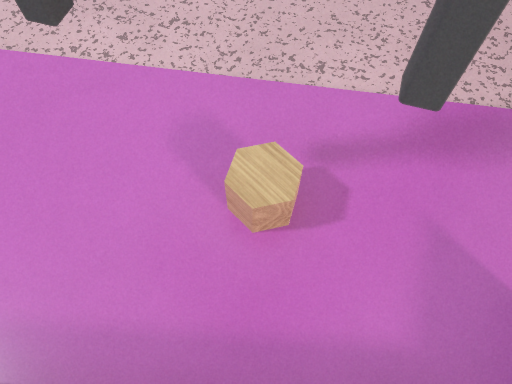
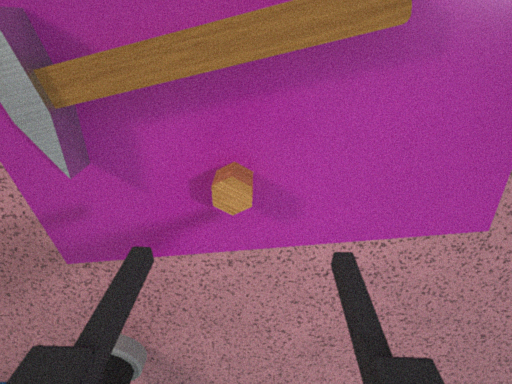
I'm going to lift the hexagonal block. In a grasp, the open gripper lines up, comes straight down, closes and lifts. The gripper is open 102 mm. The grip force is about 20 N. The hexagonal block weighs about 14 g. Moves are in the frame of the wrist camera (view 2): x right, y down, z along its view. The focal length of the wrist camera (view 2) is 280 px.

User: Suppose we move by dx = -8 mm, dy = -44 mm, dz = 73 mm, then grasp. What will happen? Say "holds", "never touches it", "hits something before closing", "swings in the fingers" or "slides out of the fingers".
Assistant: holds

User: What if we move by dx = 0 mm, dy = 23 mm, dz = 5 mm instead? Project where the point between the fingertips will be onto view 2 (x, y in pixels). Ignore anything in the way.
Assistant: (242, 292)

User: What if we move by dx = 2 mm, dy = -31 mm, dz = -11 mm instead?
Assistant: (244, 201)

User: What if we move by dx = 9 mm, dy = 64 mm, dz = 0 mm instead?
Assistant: (257, 367)

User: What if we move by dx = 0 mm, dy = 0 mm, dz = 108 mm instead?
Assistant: (247, 229)

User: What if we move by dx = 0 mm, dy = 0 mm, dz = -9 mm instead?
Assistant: (241, 259)

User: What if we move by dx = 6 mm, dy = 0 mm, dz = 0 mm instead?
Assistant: (252, 255)

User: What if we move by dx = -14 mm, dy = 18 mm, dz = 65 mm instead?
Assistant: (228, 260)

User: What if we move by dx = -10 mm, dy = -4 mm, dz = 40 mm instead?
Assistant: (230, 237)
